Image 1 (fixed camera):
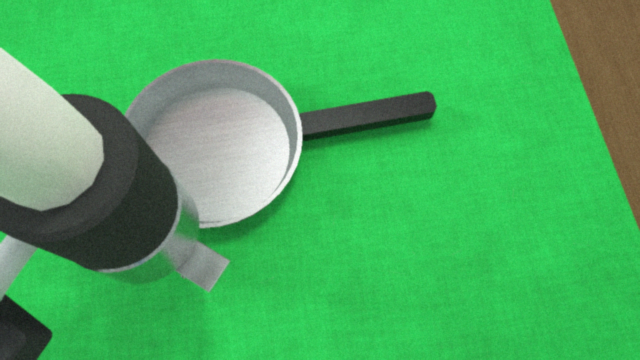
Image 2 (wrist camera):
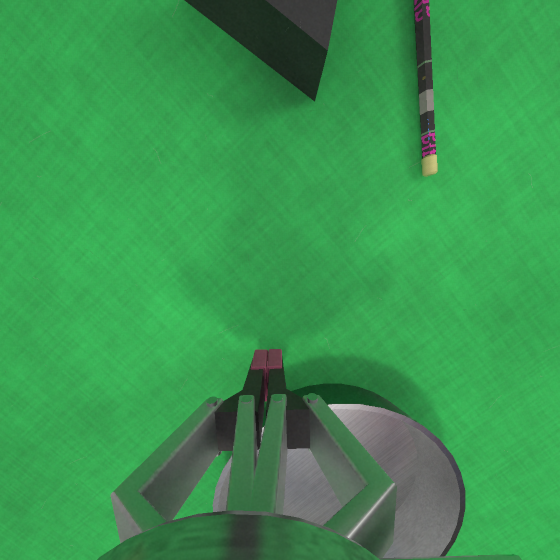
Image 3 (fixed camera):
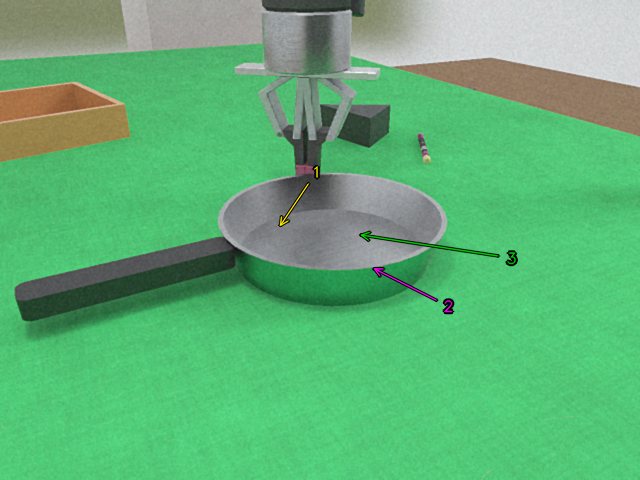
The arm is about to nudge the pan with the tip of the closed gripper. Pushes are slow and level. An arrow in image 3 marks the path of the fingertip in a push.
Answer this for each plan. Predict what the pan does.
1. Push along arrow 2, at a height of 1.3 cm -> It slides along with almost no turn.
